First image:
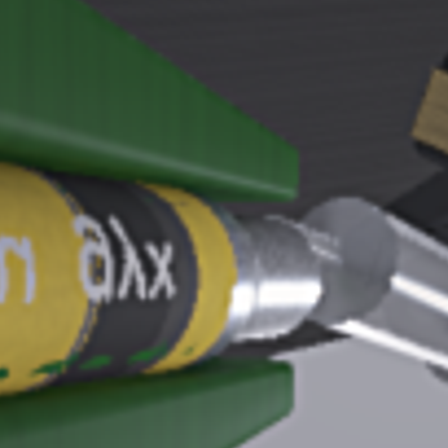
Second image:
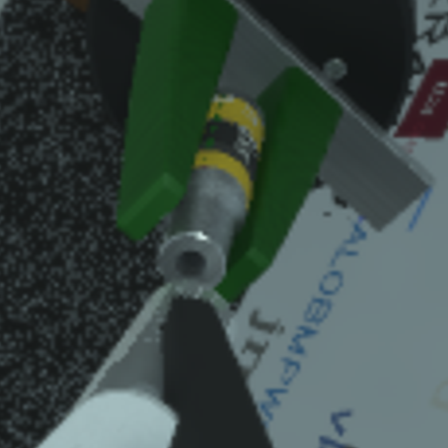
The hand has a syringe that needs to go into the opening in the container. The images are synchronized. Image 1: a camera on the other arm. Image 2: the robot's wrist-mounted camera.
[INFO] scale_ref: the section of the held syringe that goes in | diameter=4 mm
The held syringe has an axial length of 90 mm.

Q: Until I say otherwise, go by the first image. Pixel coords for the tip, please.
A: (270, 229)

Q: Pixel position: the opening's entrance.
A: (267, 277)

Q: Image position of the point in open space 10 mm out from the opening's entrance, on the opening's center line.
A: (306, 277)

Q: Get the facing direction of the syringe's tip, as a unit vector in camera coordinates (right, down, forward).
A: [-0.41, -0.21, -0.89]

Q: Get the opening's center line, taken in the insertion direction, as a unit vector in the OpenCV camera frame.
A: [-0.31, -0.01, -0.95]

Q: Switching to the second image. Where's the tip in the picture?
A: (207, 294)

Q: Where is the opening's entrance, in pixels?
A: (191, 264)

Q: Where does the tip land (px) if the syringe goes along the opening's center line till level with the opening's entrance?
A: (209, 285)

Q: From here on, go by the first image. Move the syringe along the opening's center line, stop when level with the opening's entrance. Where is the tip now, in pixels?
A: (258, 228)

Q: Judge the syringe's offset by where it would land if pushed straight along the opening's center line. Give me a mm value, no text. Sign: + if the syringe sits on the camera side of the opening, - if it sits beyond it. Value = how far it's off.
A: -1

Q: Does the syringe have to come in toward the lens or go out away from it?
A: in

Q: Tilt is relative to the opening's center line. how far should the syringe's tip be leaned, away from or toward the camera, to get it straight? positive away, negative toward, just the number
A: -7°

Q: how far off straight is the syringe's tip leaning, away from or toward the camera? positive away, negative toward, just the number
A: +7°

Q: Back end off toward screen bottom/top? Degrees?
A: Toward screen bottom, 11°

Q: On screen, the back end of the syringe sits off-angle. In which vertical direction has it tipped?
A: Down

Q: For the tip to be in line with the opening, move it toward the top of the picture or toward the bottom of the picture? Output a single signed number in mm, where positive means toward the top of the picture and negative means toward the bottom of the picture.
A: -5

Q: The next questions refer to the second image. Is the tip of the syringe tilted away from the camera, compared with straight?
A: Yes
